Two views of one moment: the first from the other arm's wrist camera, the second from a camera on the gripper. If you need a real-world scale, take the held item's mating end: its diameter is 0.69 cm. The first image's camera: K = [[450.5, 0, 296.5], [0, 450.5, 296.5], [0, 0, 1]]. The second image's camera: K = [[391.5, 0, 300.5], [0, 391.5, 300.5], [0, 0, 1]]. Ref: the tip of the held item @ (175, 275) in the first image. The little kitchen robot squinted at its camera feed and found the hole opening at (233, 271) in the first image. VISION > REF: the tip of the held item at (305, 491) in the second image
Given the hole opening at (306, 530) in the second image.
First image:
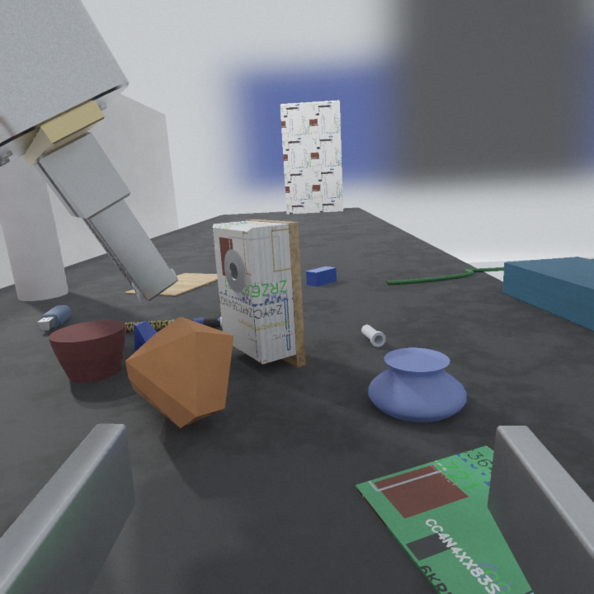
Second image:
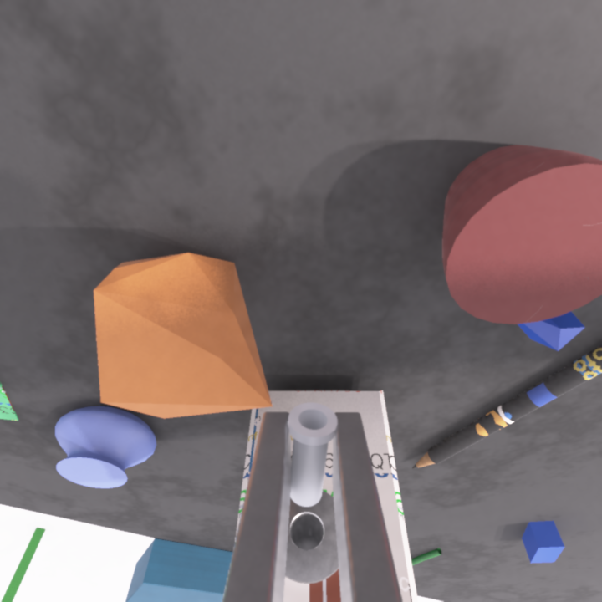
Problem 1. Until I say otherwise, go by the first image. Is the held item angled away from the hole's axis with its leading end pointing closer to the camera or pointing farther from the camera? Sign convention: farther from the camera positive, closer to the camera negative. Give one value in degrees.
-8
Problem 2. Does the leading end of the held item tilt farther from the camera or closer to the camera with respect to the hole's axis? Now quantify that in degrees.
closer, 8°
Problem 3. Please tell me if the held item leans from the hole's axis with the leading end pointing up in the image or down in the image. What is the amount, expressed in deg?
up, 14°
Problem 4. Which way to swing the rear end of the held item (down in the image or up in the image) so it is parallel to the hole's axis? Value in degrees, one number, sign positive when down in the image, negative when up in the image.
-14
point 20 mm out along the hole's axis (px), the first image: (197, 277)
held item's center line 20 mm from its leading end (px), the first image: (136, 291)
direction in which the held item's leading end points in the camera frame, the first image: [0.83, -0.42, 0.37]
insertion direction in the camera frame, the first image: [0.83, -0.18, 0.52]
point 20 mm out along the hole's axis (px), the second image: (306, 500)
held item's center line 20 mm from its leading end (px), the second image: (312, 419)
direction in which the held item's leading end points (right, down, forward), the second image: [-0.06, 0.90, 0.44]
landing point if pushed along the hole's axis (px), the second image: (307, 542)
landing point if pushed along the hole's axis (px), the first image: (233, 265)
